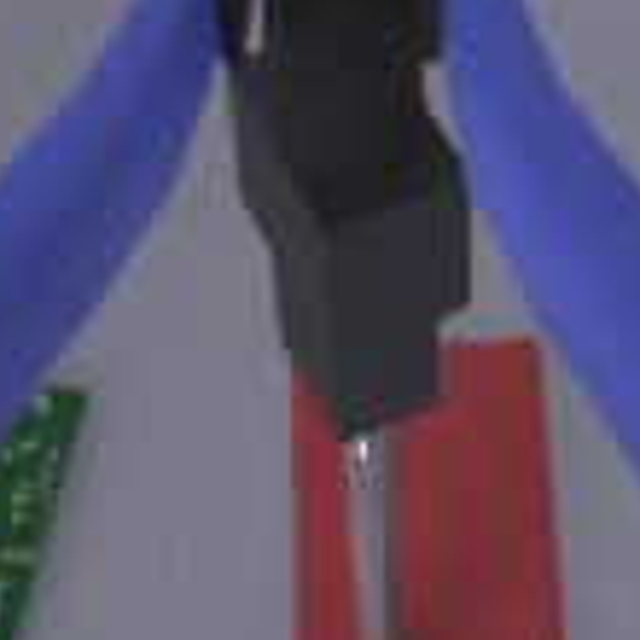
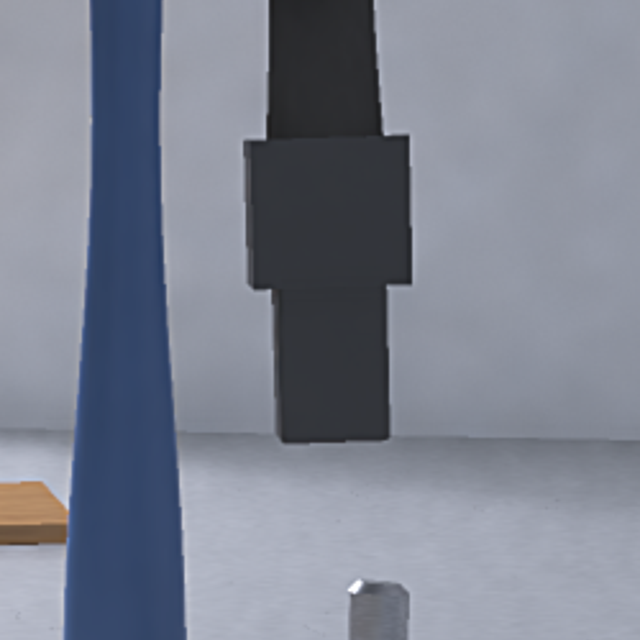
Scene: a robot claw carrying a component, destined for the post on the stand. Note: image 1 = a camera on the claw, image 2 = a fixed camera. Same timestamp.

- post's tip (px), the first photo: (365, 418)
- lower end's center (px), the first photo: (358, 371)
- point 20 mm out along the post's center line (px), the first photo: (354, 272)
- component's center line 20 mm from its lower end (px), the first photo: (350, 212)
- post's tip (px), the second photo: (379, 582)
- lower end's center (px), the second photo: (332, 437)
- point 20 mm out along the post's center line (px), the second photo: (381, 383)
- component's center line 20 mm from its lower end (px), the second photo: (327, 238)
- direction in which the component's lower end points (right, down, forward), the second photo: [0.03, 0.99, 0.11]
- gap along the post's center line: 14.3 mm
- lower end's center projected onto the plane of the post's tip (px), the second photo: (330, 578)
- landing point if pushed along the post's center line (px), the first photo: (365, 471)

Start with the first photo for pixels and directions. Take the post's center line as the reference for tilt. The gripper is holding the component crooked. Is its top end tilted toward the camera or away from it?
toward

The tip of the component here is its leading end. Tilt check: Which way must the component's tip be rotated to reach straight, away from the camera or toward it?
The tip must be rotated 2° toward the camera.

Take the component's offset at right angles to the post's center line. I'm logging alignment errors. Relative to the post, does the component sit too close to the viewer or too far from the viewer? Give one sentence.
It sits too close to the viewer.

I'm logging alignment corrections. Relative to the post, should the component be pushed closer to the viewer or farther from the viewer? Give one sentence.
It should be pushed farther from the viewer.

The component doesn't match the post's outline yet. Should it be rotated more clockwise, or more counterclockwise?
It should be rotated more clockwise.

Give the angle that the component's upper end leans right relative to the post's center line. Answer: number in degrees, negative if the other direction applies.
1
